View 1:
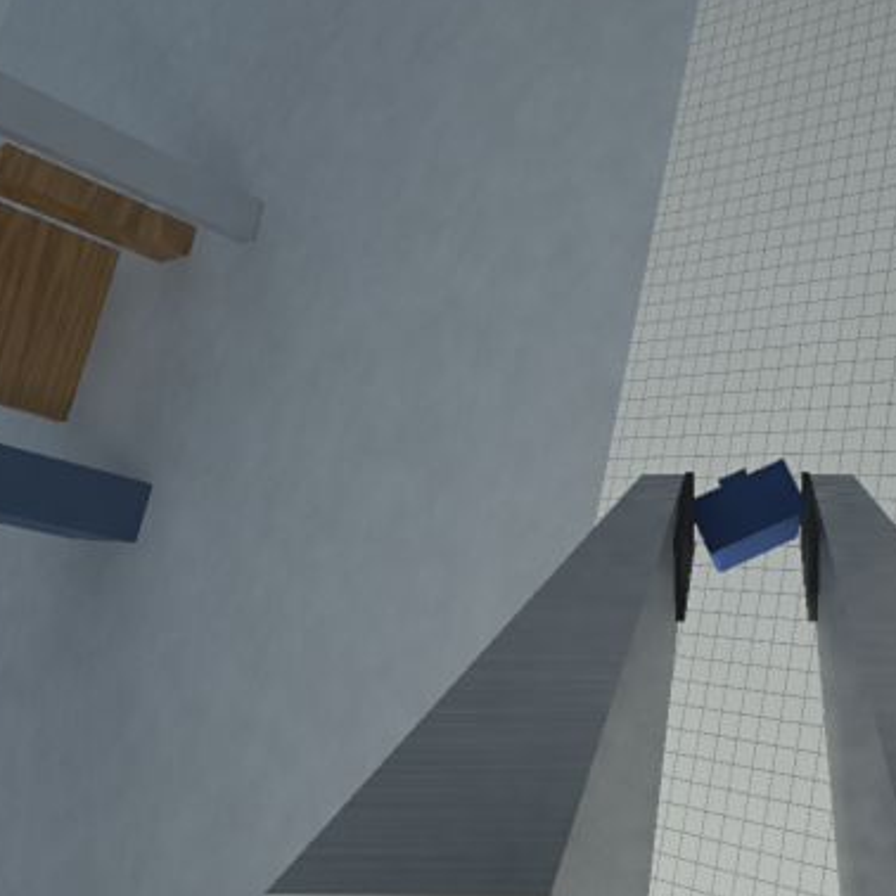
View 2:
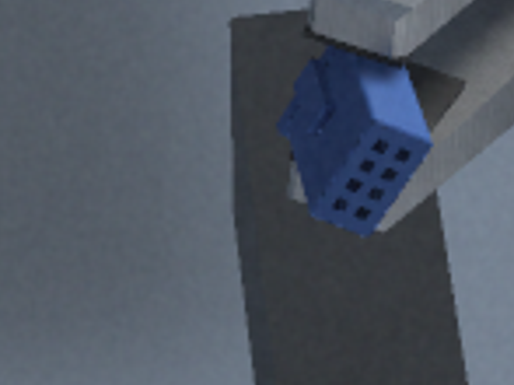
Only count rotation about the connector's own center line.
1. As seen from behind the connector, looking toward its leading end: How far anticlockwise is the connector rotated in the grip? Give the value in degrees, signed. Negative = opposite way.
25
